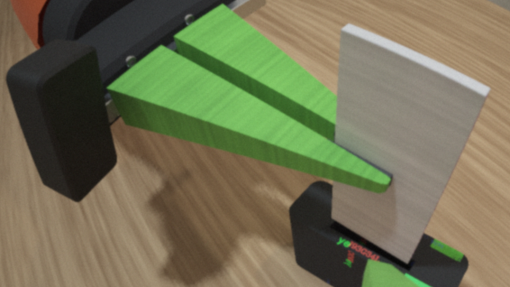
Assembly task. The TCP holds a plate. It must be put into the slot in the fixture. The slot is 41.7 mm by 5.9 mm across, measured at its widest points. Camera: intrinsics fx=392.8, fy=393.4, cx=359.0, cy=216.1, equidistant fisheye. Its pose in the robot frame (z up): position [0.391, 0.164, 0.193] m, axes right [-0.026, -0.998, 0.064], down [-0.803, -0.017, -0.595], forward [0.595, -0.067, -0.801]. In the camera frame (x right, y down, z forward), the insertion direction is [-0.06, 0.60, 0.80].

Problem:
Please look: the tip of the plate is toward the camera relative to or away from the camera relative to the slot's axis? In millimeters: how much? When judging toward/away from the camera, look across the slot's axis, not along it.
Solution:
0.1 mm away

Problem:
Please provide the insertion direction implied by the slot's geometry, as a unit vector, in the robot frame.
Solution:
[0.00, 0.00, -1.00]

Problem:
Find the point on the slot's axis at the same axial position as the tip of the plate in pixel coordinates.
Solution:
[372, 238]

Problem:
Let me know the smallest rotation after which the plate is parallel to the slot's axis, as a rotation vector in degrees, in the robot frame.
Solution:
[-1, 8, 0]

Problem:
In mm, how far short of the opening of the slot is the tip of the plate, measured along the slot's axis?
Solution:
4.7 mm

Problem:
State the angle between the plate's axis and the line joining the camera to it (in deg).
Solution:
27

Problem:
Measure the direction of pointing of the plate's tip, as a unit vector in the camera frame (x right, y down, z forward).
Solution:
[-0.08, 0.48, 0.87]

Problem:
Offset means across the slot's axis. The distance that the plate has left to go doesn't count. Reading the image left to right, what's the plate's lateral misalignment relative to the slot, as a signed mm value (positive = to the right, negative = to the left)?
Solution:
-0.8 mm

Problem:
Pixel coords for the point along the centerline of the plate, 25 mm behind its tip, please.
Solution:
[377, 209]

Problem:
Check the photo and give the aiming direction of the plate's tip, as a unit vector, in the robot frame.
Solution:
[0.13, 0.01, -0.99]

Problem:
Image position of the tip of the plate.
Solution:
[370, 237]

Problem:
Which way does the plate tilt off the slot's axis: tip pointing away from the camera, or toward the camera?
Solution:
Away

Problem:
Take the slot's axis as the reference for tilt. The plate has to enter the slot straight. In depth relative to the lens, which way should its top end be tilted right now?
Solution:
Away from the lens

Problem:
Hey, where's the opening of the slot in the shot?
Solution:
[371, 243]

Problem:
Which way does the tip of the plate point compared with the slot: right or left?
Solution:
Left

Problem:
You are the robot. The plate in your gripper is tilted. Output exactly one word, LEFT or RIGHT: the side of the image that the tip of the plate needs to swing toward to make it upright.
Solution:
RIGHT

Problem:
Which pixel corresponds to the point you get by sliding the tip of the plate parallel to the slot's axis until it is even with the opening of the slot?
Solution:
[370, 243]
